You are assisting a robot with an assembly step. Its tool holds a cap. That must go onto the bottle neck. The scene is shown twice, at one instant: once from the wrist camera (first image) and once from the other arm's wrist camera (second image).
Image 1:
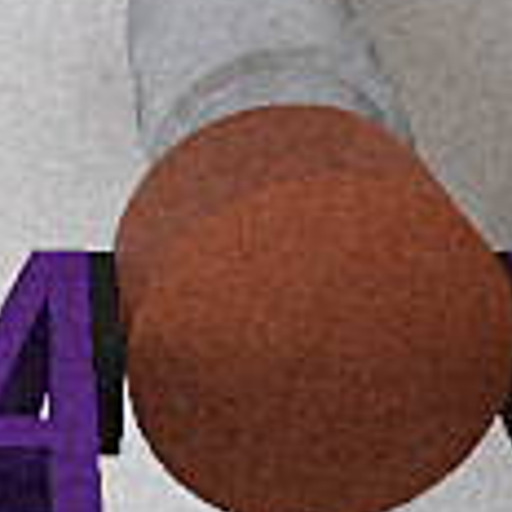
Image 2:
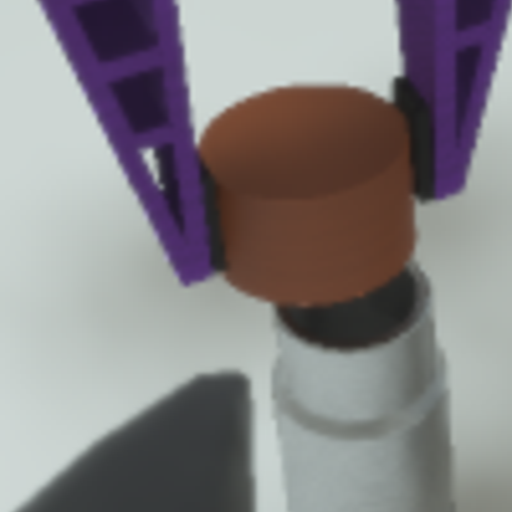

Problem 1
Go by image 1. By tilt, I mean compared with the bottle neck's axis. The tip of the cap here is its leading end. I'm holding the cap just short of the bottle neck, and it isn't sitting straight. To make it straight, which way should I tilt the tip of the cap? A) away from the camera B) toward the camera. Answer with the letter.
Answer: B
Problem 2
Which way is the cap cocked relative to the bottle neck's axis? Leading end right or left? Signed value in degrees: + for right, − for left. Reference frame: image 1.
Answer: -4
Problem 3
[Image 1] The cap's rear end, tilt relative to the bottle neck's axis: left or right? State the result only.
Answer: Right
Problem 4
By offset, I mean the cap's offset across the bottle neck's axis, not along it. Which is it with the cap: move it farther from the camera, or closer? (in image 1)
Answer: Move it farther from the camera, 4 mm.
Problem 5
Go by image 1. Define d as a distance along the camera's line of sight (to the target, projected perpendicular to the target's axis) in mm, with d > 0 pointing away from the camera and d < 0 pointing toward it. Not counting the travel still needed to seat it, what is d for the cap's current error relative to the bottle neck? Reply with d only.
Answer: -4
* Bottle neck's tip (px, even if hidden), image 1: (305, 253)
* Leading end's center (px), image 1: (280, 268)
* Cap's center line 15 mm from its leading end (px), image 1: (314, 343)
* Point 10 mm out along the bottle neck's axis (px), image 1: (322, 310)
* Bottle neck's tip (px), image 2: (351, 294)
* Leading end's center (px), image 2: (315, 244)
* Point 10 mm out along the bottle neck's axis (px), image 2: (347, 244)
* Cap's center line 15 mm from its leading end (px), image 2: (304, 157)
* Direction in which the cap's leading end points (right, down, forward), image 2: [0.09, 0.79, 0.61]
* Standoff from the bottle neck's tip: 9 mm
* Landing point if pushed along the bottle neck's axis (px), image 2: (319, 288)
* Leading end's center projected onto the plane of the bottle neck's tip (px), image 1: (267, 220)
